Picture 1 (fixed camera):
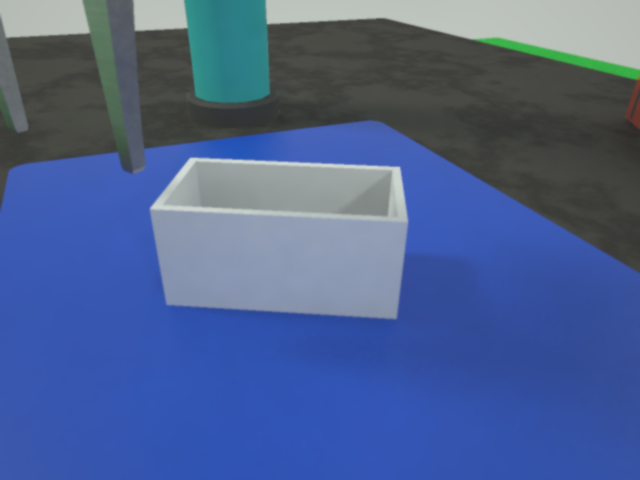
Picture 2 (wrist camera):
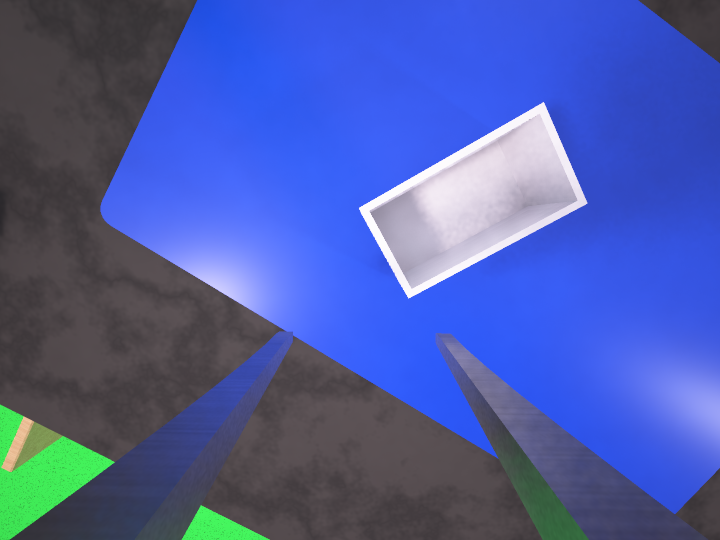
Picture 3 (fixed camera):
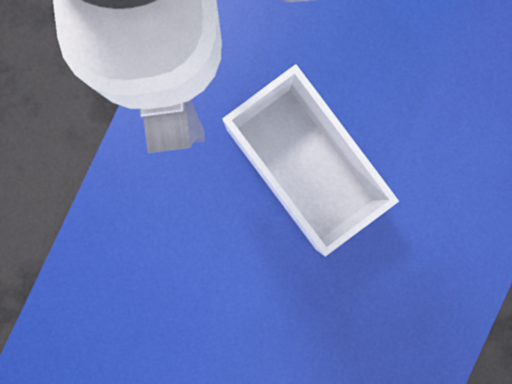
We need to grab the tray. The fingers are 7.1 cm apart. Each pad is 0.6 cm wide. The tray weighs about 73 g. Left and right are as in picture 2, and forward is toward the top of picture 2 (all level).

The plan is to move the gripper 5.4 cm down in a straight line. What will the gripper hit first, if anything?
Nothing
